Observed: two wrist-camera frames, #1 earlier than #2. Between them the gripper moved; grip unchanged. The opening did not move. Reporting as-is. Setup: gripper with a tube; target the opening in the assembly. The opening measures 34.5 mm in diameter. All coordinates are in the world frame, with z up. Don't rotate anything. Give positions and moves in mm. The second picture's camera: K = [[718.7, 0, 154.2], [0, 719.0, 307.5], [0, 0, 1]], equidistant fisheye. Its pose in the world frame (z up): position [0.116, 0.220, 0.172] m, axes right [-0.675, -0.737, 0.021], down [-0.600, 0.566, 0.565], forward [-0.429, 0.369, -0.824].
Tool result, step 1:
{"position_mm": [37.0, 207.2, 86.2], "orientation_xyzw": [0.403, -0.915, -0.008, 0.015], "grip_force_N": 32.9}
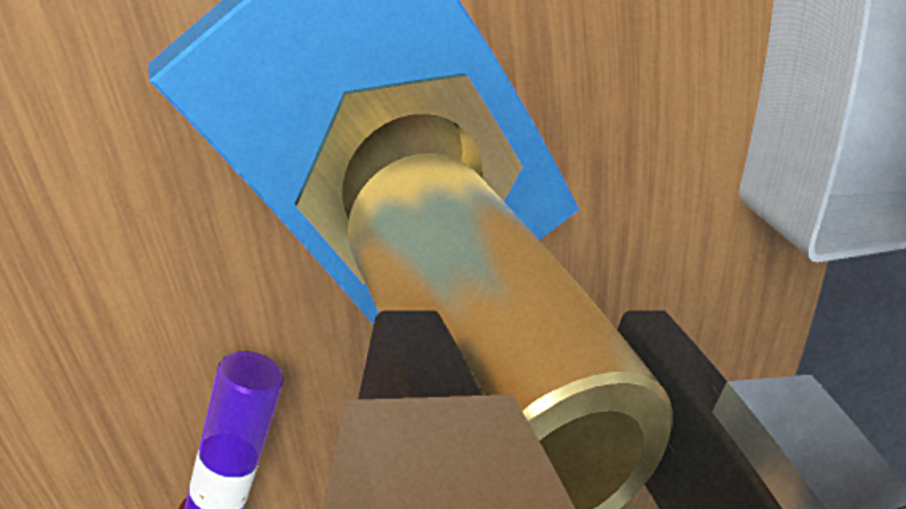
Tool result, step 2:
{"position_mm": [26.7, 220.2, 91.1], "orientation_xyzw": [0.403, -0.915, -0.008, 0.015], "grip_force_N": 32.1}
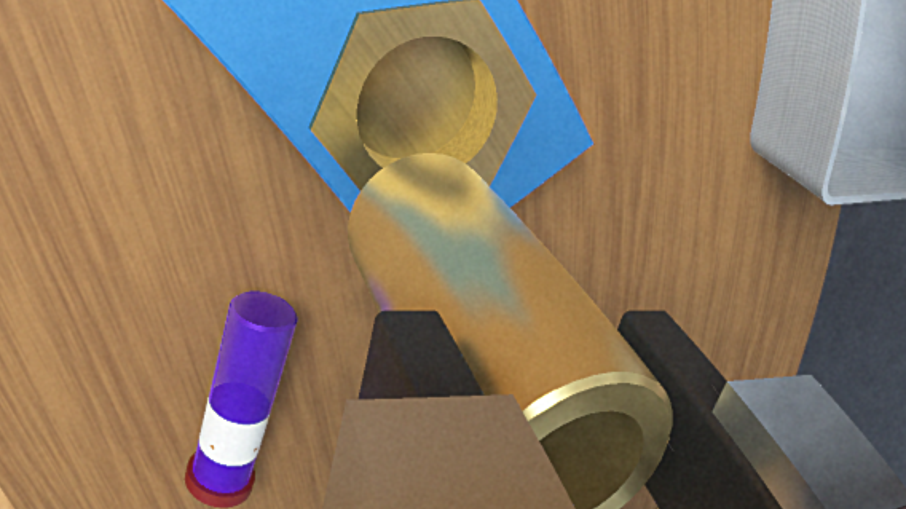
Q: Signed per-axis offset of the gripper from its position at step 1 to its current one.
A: [-10.3, 13.0, 4.9]

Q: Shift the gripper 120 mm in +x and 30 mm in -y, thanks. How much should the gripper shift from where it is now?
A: [120.0, -30.0, 0.0]
